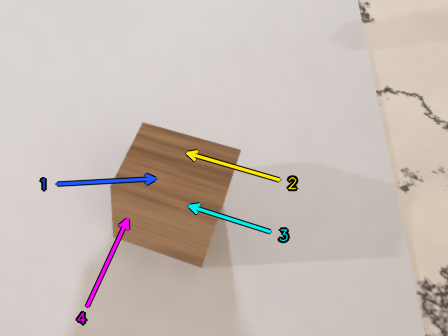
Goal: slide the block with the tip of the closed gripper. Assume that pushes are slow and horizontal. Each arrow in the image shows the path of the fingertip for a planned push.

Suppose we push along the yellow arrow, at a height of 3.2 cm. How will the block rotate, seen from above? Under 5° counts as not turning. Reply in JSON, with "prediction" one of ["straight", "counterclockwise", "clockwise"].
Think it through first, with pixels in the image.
The push goes from [278, 179] to [187, 153].
In the image, it goes mostly left.
The center of mass is at [172, 196]. Projected to the push's height, it's at [175, 178].
The push's line passes above the center of mass.
Pushing left, above the center of mass, turns it counterclockwise.
Answer: {"prediction": "counterclockwise"}
